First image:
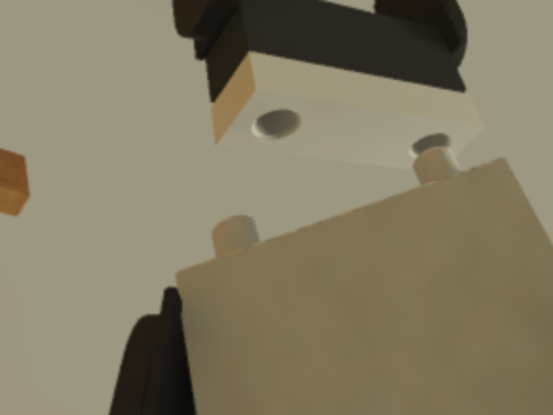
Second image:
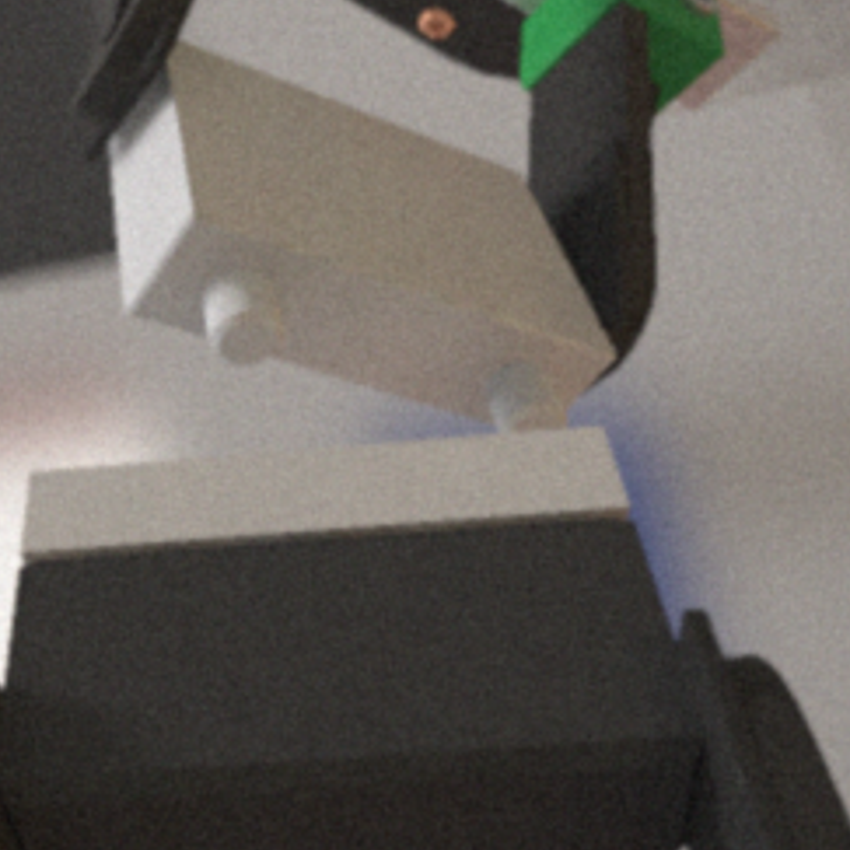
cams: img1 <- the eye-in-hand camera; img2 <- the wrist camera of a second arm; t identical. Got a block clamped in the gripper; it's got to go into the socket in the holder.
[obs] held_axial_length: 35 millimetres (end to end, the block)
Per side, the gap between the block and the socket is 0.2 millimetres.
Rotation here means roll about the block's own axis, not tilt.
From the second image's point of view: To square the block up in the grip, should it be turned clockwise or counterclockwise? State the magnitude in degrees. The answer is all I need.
Clockwise, 2 degrees
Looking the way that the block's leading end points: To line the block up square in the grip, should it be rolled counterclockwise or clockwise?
Counterclockwise
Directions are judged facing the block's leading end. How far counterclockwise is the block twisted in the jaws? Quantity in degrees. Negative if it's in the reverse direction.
+2
